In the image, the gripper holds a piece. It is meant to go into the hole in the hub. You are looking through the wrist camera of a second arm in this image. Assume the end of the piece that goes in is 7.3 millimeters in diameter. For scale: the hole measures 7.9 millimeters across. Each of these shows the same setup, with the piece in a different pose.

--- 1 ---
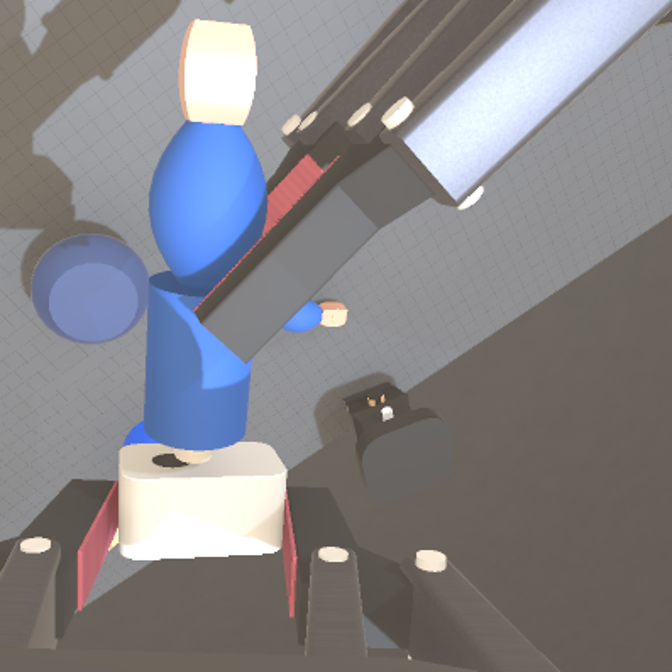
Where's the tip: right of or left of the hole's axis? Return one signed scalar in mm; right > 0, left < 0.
4.1
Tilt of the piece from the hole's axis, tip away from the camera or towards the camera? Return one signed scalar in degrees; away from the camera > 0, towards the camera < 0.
7
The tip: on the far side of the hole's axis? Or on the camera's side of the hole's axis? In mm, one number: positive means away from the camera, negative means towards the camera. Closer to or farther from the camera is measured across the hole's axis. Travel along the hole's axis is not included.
-2.2
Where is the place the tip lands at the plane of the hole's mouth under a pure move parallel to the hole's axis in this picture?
[193, 464]

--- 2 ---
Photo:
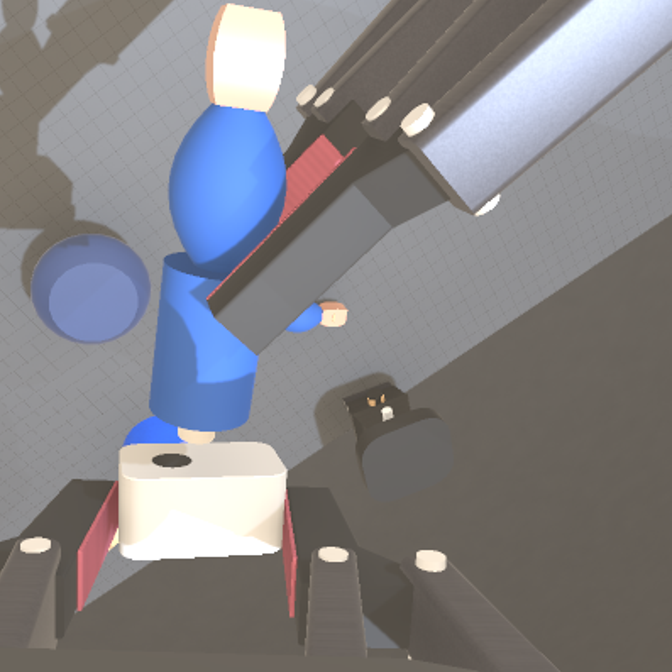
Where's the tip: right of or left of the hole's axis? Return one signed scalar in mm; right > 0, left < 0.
4.5
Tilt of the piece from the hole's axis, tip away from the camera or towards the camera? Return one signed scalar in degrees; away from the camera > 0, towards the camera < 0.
9
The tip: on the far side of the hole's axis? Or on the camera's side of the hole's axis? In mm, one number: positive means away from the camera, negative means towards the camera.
0.2
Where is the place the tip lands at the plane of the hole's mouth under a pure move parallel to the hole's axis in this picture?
[195, 460]

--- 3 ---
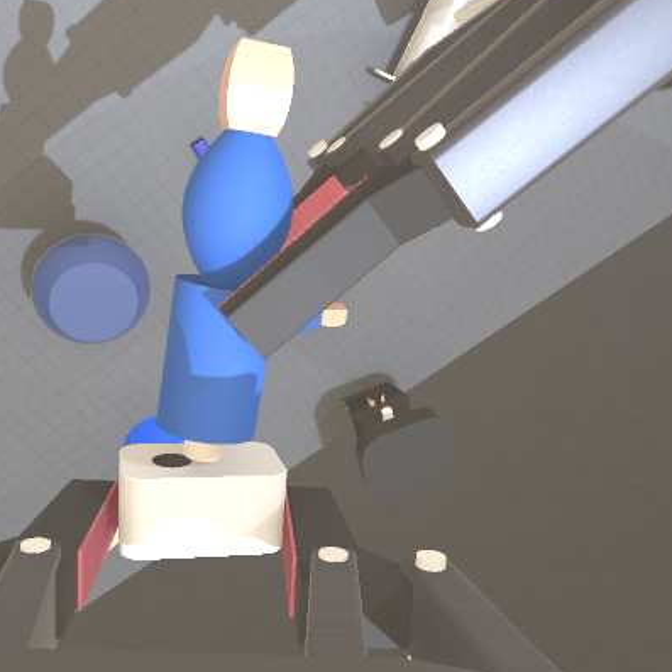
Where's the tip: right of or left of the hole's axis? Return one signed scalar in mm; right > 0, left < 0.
5.8
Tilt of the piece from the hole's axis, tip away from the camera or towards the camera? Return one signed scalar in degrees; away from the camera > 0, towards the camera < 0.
0
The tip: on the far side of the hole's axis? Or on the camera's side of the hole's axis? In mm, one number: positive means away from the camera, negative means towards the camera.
0.3
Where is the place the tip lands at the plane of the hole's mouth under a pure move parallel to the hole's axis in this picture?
[201, 460]

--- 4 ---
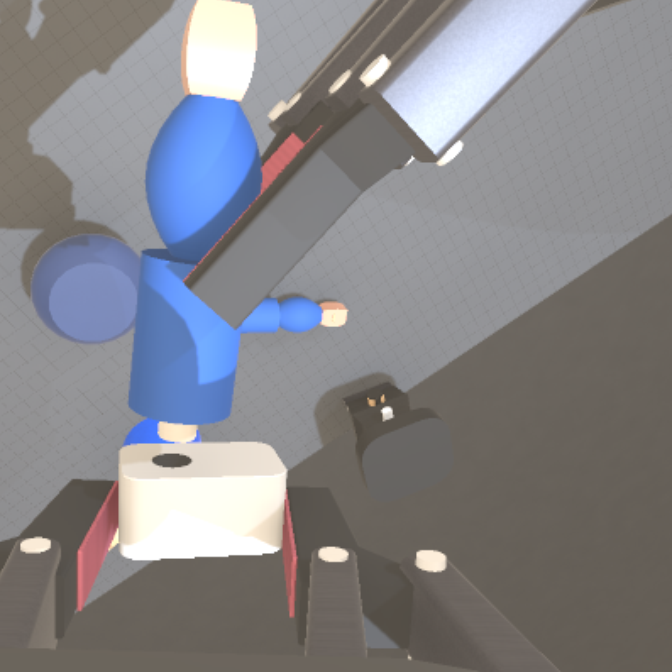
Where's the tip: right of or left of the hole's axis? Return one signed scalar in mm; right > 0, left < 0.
0.8
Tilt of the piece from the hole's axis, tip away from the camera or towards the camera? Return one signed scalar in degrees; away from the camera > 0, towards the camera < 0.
2
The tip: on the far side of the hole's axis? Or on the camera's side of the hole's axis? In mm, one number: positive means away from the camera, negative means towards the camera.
-2.5
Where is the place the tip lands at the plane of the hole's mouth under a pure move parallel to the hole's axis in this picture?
[175, 465]

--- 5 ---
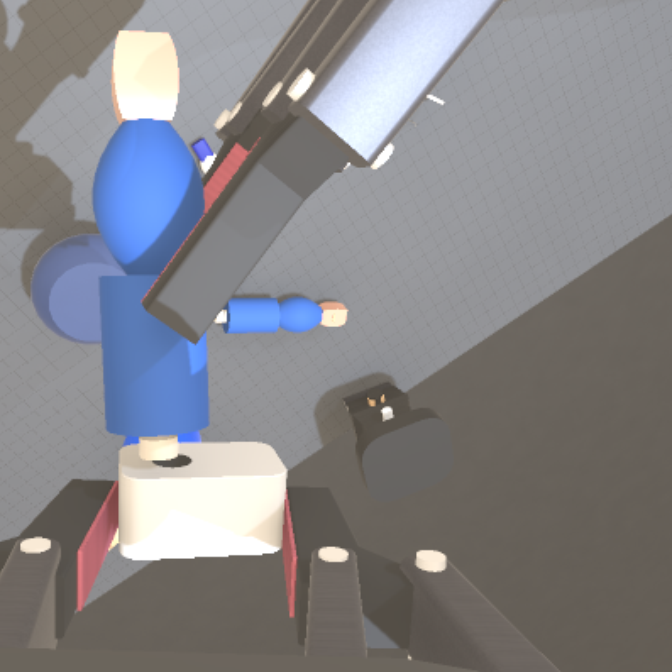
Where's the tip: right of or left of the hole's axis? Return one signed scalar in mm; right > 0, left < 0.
-2.4
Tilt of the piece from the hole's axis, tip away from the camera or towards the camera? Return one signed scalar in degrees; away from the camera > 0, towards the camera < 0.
-7
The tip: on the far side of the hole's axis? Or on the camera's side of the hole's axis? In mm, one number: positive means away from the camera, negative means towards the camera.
-3.6
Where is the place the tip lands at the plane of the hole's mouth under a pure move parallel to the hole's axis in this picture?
[159, 466]

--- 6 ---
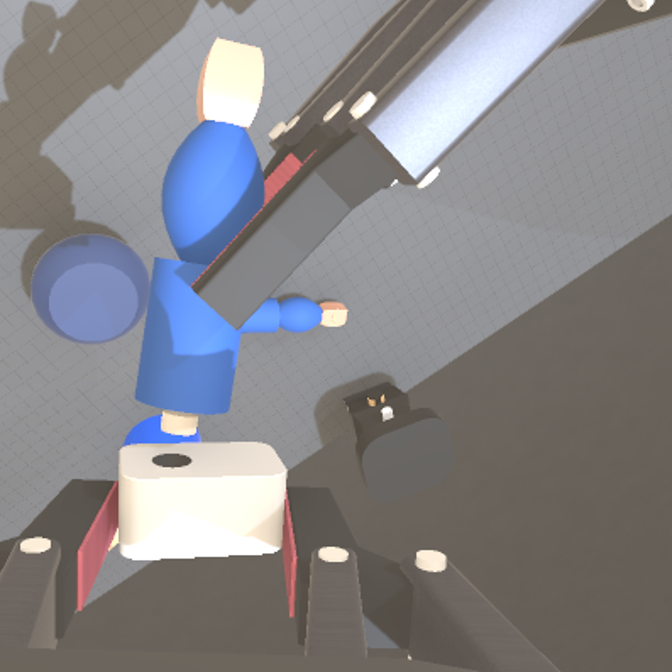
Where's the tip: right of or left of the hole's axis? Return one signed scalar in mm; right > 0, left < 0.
1.0
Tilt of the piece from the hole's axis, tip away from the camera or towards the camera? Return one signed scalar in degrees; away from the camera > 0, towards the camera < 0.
-6
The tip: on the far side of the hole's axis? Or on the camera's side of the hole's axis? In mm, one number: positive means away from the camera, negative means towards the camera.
7.6
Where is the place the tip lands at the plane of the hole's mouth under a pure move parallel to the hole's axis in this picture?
[177, 447]

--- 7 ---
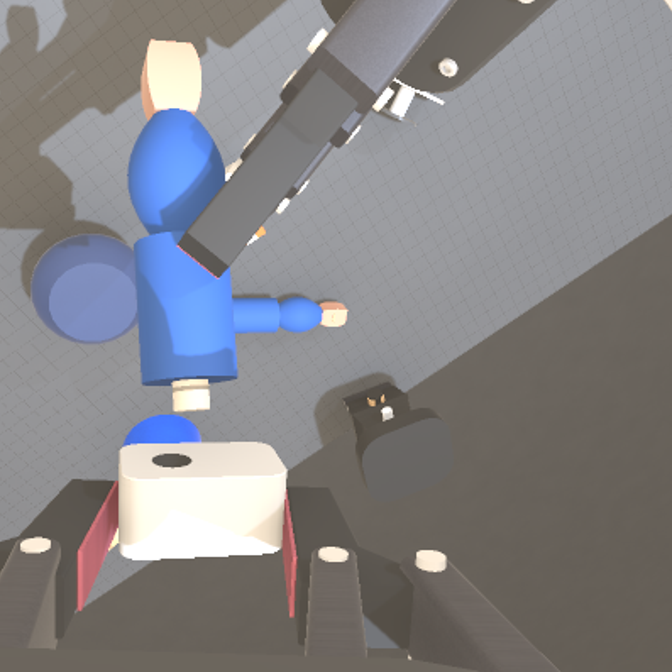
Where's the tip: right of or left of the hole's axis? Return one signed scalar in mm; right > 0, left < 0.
3.7
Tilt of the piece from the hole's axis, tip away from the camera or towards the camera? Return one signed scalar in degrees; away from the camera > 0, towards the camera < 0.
-20
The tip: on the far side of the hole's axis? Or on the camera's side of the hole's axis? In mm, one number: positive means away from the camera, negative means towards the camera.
5.4
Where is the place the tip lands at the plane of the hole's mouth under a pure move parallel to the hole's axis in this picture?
[190, 451]

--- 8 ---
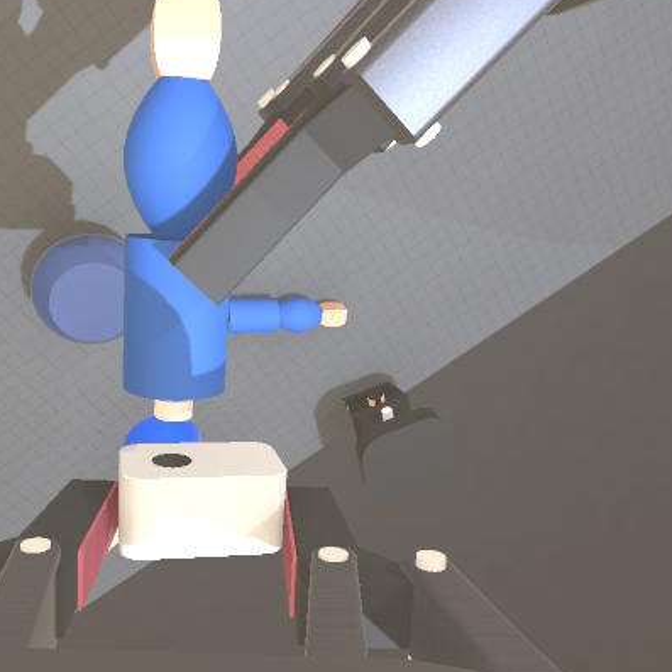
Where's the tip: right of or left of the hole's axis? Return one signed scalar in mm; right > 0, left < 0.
0.0
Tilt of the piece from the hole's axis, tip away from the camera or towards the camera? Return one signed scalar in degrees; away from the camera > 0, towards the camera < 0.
0
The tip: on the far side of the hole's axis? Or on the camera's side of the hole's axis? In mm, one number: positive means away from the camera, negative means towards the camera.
0.0
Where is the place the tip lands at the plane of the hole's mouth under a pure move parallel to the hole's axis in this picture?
[171, 460]
